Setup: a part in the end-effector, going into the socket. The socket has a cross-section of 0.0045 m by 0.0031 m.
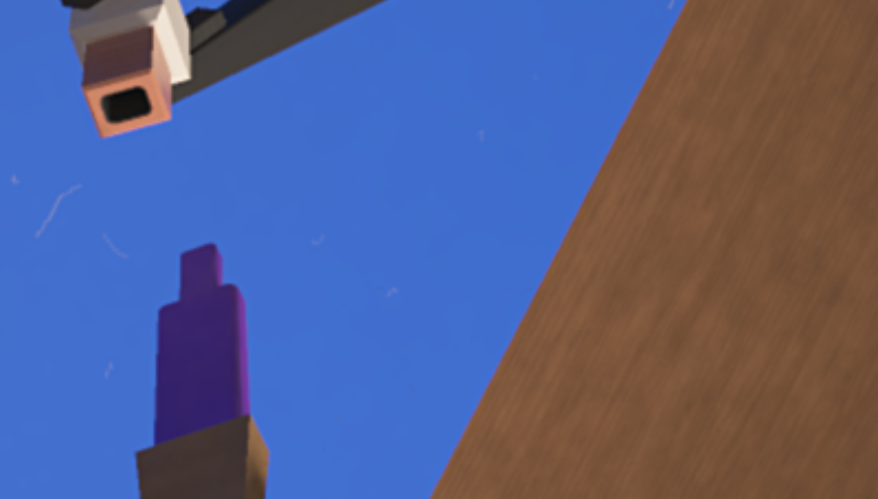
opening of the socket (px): [125, 105]
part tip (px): [201, 256]
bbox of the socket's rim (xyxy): [99, 86, 152, 124]
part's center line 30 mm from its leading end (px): [202, 446]
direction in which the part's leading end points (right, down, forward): [0.01, -0.48, 0.88]
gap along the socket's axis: 2.5 mm
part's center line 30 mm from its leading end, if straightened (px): [204, 443]
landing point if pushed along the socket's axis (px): [201, 243]

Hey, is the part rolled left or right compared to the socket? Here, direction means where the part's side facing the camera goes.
left

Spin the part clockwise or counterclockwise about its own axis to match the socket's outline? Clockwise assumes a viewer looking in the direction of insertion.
clockwise

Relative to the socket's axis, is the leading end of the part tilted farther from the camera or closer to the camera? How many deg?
0°

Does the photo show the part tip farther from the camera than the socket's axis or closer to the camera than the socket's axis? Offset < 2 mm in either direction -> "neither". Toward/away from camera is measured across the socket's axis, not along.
farther

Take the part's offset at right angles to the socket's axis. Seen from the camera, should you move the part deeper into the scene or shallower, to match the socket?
Shallower
